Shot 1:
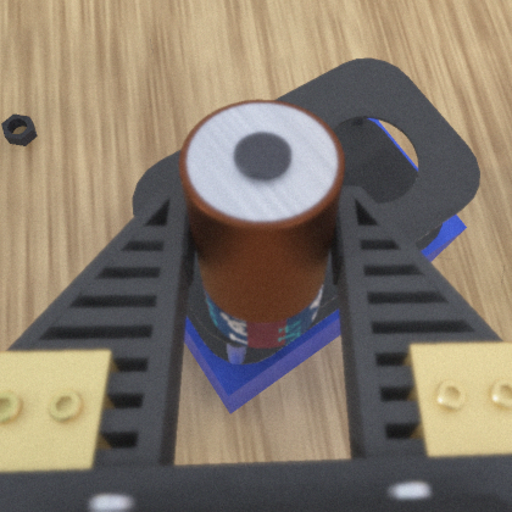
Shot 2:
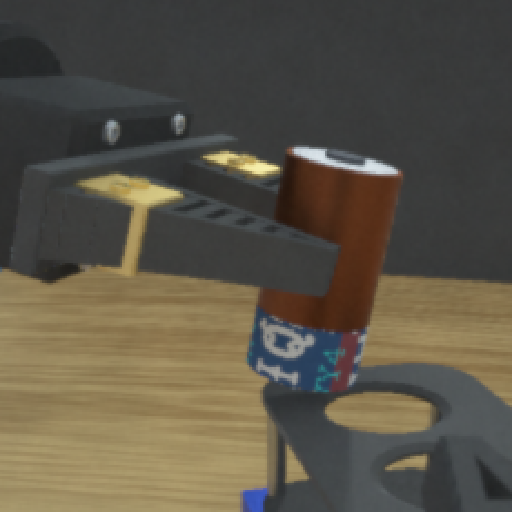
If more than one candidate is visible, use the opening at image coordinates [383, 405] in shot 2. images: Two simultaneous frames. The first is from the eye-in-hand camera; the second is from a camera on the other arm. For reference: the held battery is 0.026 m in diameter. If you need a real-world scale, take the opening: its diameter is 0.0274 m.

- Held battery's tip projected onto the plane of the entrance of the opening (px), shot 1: (262, 301)
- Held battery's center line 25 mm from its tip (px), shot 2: (322, 268)
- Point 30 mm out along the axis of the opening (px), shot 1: (267, 170)

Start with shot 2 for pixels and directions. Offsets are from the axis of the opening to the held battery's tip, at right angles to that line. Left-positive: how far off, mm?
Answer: 19.4 mm
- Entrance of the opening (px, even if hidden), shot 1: (261, 224)

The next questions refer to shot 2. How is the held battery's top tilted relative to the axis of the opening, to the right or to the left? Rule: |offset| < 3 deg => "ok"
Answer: Right
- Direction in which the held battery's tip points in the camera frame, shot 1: [-0.06, 0.54, 0.84]

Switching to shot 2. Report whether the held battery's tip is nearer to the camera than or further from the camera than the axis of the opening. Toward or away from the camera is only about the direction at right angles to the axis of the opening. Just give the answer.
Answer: Further

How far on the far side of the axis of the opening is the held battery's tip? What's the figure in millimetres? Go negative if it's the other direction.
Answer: +4.9
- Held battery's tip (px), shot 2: (300, 370)
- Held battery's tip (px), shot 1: (264, 294)
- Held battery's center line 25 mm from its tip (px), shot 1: (263, 239)
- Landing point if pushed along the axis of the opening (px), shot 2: (300, 395)
